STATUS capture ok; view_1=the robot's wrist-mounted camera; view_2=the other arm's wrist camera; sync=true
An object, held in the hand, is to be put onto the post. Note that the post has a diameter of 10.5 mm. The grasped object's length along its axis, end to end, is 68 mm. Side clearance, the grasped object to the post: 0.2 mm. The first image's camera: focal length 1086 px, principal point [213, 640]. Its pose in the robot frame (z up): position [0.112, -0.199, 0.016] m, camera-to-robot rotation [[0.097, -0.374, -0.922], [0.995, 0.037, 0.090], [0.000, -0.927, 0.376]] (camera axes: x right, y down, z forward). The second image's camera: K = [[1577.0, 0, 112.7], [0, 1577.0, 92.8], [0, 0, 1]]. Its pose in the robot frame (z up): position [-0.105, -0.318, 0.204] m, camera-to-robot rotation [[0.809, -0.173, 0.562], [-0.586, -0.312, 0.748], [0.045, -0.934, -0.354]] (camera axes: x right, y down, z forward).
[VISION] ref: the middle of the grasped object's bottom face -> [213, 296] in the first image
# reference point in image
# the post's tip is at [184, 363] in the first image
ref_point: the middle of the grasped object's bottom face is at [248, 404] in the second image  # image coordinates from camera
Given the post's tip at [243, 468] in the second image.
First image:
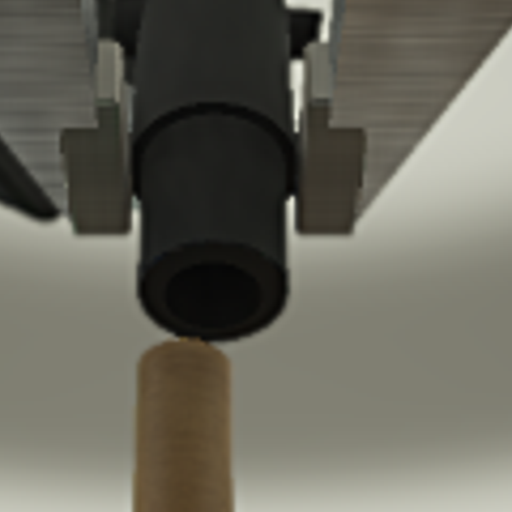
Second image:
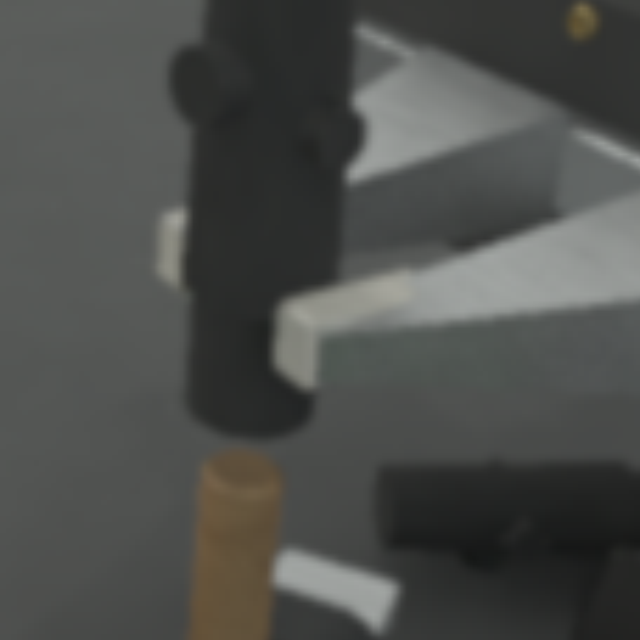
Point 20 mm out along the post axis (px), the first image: [186, 220]
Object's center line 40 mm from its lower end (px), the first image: [213, 36]
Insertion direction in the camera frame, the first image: [0.00, 0.93, -0.38]
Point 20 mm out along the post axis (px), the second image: [255, 330]
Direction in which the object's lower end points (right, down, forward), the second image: [-0.04, 0.93, 0.36]
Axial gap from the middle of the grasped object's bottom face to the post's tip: 0.007 m
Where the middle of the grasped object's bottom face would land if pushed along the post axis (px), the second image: [244, 451]
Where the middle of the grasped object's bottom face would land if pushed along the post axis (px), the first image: [213, 350]

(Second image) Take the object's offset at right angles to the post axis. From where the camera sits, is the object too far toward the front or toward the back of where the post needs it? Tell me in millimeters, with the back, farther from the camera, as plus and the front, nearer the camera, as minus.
+4 mm

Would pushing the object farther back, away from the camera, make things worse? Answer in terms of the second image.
Yes

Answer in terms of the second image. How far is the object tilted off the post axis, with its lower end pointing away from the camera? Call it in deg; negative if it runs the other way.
0

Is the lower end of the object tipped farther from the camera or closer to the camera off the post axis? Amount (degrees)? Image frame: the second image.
0°

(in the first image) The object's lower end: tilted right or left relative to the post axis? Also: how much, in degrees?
0°

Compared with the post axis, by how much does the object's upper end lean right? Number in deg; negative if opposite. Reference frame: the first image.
0
